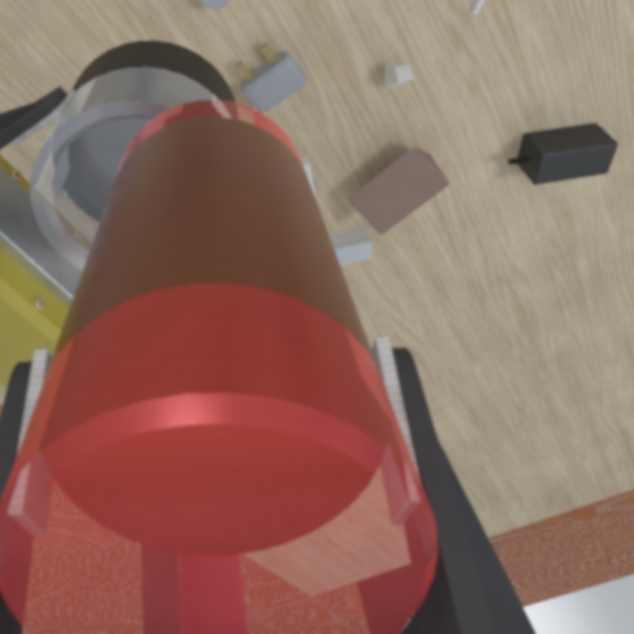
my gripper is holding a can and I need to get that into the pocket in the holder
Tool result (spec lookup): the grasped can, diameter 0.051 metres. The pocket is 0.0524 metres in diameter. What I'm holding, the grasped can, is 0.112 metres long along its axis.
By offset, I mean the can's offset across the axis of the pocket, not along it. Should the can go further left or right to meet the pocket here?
left
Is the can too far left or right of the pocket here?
right
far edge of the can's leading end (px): [202, 261]
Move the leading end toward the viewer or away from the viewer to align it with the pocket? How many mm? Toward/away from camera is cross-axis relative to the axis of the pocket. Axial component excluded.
13.9 mm away
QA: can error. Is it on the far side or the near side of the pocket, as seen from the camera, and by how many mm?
Near side, 13.9 mm
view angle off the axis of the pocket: 31.7 deg
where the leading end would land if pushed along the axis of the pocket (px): [211, 167]
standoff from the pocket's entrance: 11.8 mm
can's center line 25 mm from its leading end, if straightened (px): [211, 239]
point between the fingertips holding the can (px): [212, 359]
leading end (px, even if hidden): [211, 187]
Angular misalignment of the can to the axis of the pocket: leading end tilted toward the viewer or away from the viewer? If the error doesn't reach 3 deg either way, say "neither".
away
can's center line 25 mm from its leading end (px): [211, 229]
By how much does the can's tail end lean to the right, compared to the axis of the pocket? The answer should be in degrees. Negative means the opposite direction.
-0.7
